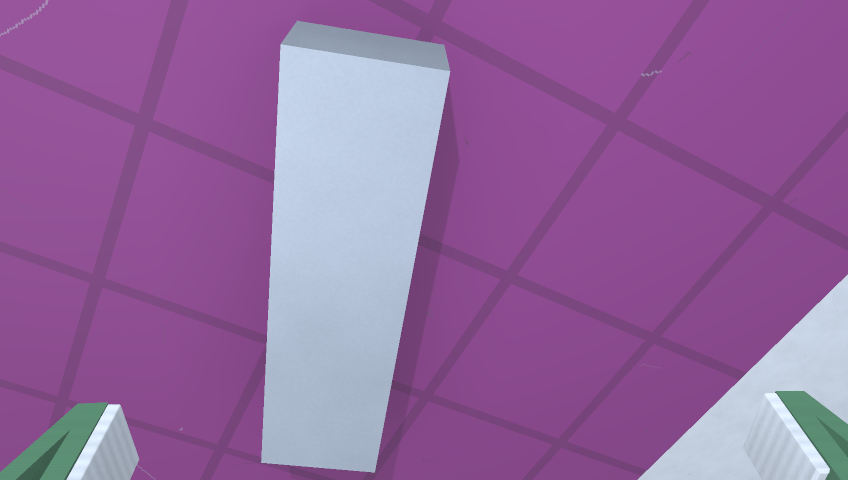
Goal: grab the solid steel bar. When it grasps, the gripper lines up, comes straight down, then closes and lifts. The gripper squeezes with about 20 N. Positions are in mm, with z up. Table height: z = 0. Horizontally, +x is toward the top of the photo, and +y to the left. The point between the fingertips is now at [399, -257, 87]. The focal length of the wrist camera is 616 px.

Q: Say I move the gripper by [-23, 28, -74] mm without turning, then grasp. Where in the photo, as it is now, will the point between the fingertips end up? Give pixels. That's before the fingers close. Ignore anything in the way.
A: [334, 287]

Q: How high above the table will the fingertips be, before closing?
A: 13 mm

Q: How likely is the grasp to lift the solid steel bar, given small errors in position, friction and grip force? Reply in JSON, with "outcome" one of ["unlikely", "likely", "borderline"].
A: {"outcome": "likely"}

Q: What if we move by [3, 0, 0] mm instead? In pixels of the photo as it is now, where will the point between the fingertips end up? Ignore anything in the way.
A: [446, 414]

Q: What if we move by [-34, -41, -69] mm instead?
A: [568, 325]

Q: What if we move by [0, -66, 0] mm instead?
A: [824, 417]

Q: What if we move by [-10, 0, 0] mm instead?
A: [444, 465]

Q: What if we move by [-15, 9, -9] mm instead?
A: [396, 444]
